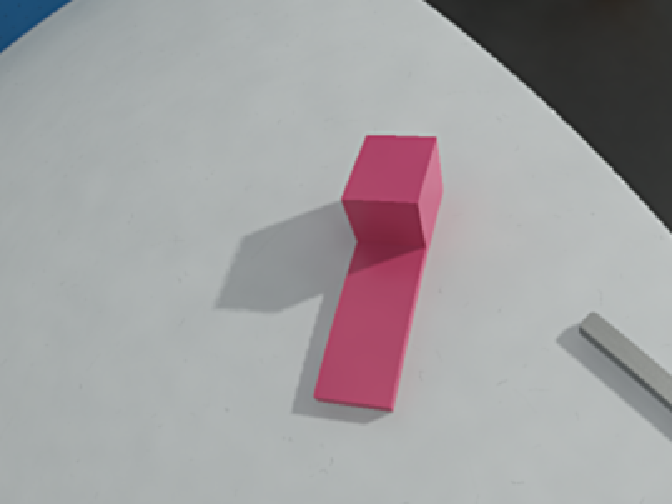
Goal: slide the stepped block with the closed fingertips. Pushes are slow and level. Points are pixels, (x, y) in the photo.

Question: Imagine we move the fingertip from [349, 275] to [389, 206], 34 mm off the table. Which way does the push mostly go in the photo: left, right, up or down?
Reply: up

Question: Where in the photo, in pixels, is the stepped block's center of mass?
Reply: [390, 223]

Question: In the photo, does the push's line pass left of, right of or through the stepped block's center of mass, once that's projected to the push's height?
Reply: Through it

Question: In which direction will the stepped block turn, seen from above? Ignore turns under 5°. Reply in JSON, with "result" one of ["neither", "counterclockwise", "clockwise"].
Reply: {"result": "neither"}
